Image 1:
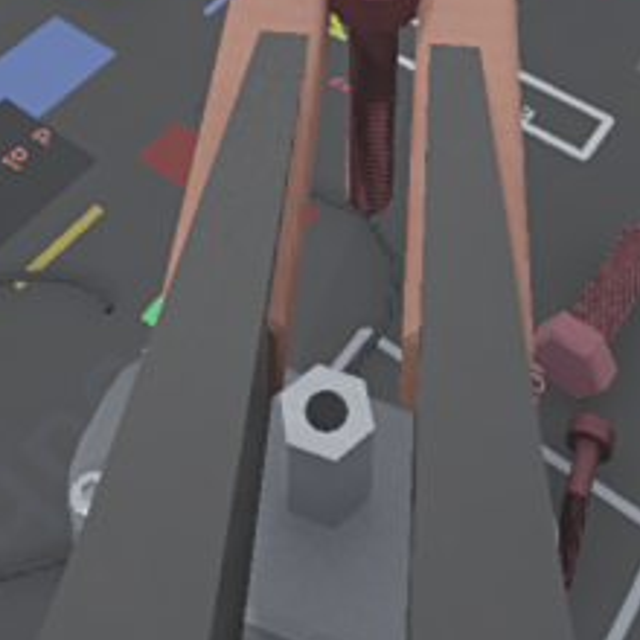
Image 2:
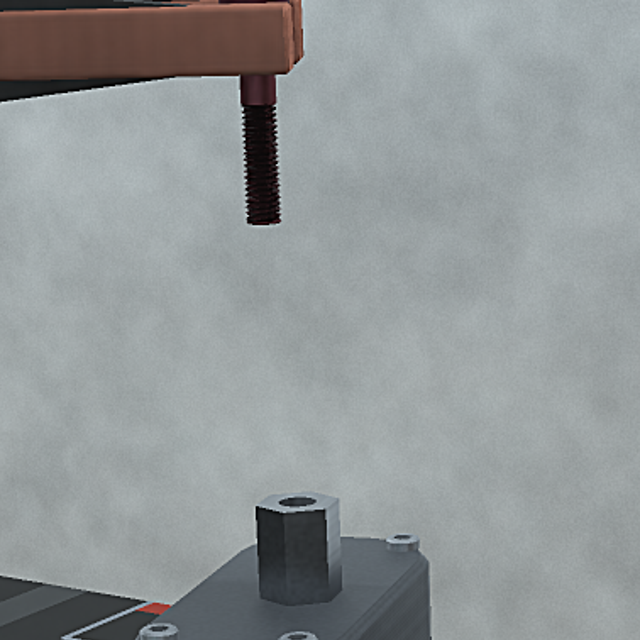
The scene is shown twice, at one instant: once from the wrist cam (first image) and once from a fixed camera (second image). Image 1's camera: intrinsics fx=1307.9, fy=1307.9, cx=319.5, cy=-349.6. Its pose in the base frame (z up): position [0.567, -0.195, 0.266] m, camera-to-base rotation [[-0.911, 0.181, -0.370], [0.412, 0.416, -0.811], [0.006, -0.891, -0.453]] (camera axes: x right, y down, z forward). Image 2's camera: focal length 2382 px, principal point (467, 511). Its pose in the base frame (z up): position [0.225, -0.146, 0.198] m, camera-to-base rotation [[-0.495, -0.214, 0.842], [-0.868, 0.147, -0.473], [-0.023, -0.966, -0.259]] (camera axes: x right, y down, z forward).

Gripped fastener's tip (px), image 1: (369, 196)
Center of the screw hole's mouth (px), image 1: (326, 411)
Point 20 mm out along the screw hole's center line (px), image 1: (328, 301)
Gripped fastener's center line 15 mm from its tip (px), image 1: (372, 92)
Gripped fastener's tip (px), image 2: (264, 222)
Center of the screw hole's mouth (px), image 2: (297, 501)
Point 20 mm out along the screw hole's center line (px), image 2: (291, 364)
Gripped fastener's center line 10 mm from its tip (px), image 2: (260, 149)
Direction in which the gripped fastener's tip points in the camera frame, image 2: [0.02, 0.97, 0.25]
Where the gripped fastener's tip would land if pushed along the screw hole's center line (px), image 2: (276, 510)
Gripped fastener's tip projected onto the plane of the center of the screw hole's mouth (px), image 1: (361, 435)

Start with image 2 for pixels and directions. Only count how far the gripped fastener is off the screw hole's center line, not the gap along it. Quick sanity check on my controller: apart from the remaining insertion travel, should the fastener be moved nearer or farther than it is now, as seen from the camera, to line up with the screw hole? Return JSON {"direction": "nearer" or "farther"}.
{"direction": "farther"}

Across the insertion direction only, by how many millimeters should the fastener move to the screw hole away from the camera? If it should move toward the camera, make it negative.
+4 mm
